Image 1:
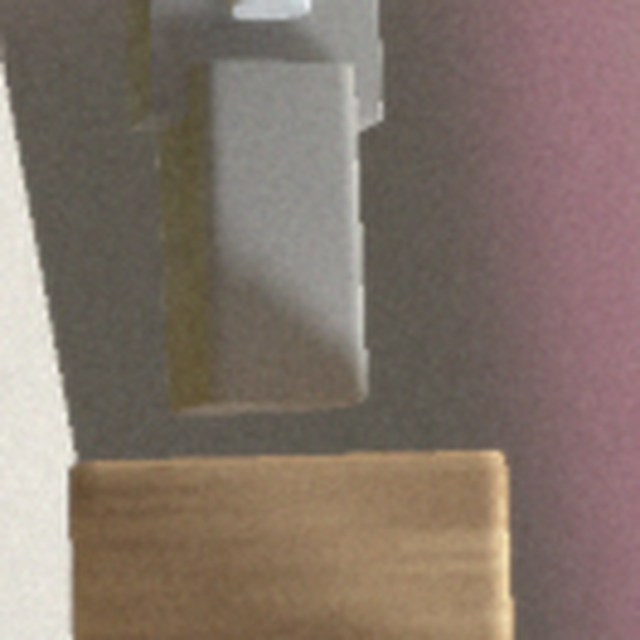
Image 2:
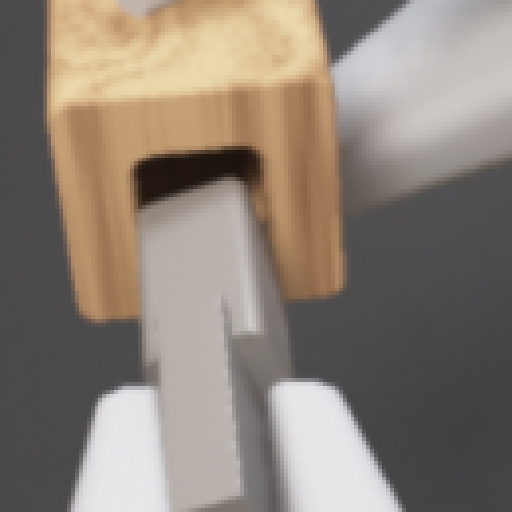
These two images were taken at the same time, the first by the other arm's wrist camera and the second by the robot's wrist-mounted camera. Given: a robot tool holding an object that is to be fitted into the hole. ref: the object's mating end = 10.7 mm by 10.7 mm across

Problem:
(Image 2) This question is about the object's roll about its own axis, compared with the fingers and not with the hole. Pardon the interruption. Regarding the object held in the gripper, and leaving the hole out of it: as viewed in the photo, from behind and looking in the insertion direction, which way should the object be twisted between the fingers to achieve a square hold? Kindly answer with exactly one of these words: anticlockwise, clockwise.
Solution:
clockwise
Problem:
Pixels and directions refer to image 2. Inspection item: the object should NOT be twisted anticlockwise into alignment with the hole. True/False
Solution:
True
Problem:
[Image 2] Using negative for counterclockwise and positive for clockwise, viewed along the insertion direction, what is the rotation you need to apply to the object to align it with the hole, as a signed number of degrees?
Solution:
+15°
